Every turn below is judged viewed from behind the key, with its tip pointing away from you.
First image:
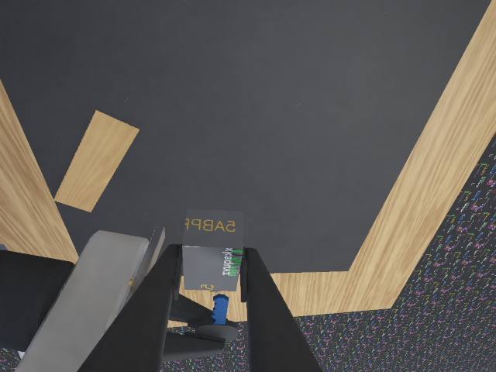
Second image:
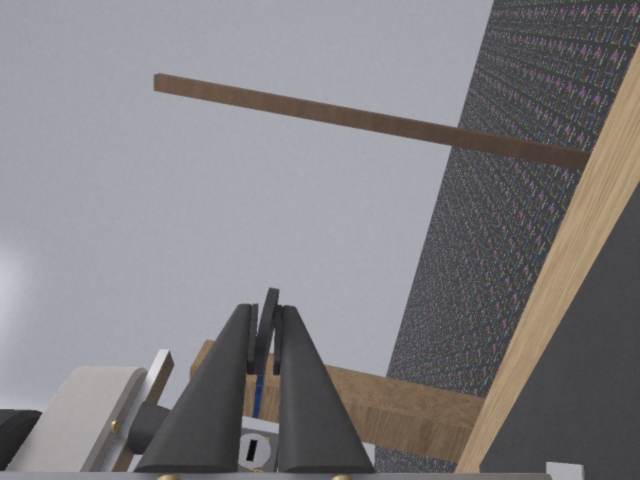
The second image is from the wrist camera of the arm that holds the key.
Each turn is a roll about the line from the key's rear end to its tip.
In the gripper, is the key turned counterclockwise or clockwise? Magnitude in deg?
8 degrees clockwise

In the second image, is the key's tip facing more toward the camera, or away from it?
away
